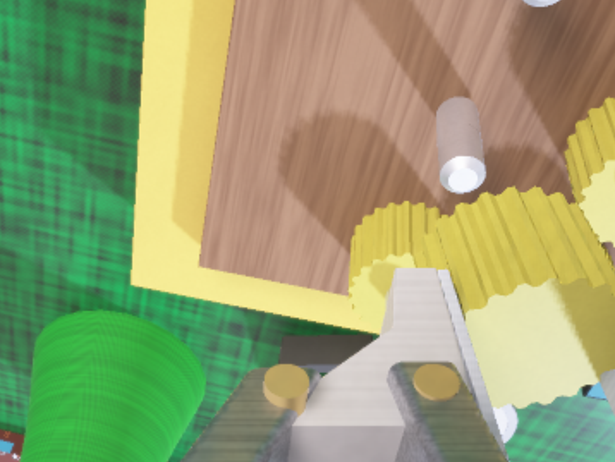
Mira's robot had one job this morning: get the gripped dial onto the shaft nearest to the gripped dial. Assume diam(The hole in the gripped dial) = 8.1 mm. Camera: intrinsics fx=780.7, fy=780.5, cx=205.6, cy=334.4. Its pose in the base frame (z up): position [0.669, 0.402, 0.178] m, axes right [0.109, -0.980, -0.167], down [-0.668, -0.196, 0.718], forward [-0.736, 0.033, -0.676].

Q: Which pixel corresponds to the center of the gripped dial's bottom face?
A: (499, 257)
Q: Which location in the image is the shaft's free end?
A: (462, 179)
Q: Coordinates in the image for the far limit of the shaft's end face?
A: (464, 190)
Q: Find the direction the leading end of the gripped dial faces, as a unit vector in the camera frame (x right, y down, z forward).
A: [0.00, -0.72, 0.69]
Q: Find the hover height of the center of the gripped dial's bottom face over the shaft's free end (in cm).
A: 3.2 cm
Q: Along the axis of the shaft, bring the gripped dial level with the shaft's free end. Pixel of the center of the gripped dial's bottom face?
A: (482, 133)
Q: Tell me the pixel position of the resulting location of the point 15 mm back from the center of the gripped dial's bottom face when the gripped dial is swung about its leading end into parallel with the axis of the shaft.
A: (509, 334)
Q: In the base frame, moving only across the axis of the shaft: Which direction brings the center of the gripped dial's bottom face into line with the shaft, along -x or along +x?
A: -x
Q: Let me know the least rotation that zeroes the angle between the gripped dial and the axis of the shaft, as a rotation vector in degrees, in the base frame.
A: [-9, -1, 0]
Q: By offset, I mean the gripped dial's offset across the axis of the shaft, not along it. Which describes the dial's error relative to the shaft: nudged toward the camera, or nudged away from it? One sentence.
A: It's nudged toward the camera.
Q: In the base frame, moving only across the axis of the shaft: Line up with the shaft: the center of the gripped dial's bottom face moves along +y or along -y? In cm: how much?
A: 0.0 cm
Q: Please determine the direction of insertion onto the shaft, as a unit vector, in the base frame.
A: [0.00, 0.00, -1.00]
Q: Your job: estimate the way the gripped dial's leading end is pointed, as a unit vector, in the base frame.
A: [-0.02, 0.16, -0.99]
